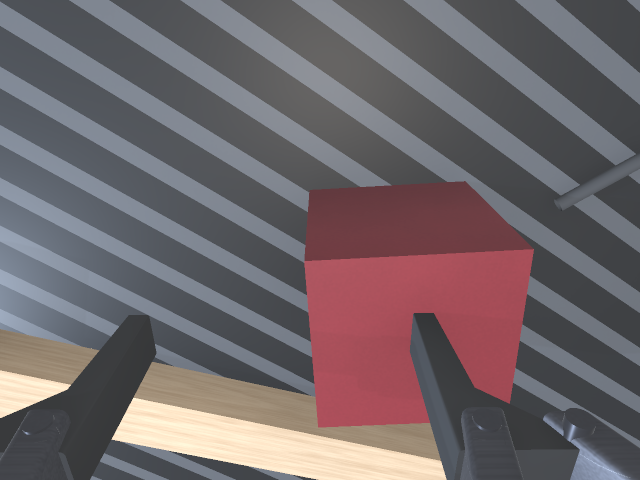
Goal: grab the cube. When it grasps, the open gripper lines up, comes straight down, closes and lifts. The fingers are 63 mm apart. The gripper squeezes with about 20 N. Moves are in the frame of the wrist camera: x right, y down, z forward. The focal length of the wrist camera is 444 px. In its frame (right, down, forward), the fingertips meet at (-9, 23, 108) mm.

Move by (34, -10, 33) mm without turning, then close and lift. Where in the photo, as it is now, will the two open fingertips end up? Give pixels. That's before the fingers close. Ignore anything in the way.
(297, 281) and (496, 280)

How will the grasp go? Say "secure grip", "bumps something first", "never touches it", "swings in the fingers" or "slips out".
secure grip
